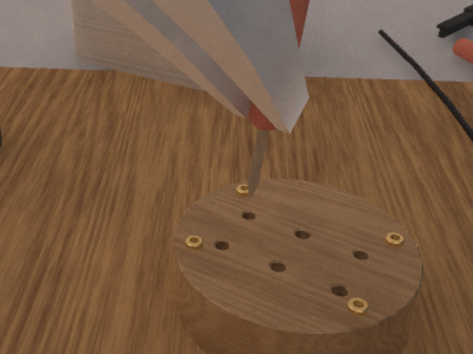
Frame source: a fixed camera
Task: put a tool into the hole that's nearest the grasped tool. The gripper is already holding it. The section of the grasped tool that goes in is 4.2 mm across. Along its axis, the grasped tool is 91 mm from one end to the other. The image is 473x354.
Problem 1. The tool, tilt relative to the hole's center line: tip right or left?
Left

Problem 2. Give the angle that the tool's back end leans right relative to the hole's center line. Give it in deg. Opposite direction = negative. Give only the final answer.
6

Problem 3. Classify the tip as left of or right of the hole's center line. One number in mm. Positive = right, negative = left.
-0.1

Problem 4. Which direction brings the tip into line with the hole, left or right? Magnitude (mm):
0.1 mm right

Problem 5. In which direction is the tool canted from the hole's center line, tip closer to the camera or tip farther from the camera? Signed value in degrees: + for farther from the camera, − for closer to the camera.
2

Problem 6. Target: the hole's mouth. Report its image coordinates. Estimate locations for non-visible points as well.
(249, 214)

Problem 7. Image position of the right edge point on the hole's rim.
(255, 215)

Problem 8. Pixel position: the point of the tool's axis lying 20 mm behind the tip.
(258, 154)

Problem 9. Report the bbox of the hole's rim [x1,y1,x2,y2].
[242, 210, 255, 218]

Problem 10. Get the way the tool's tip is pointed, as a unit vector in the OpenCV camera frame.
[-0.07, 0.86, 0.51]

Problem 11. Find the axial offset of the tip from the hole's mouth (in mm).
7.7

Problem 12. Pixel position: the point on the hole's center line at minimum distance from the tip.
(250, 198)

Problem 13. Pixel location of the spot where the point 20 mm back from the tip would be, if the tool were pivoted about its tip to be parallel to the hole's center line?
(252, 153)

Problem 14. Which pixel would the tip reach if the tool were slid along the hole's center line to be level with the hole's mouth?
(248, 214)
